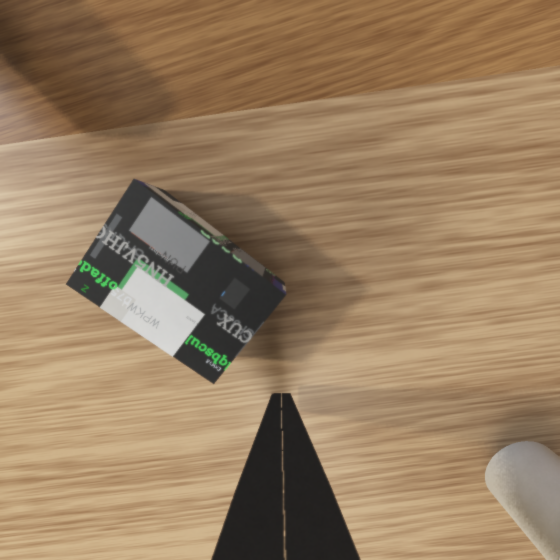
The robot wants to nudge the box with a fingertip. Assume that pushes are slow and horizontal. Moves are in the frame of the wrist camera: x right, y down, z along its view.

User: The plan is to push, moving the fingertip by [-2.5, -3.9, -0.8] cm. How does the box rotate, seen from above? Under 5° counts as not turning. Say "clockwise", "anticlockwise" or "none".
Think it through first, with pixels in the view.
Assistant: The push goes from [281, 404] to [225, 326].
In the view, it goes mostly up.
The center of mass is at [188, 283]. Projected to the push's height, it's at [192, 280].
The push's line passes through the center of mass.
Pushing up, through the center of mass, slides it with almost no turn.
Answer: none
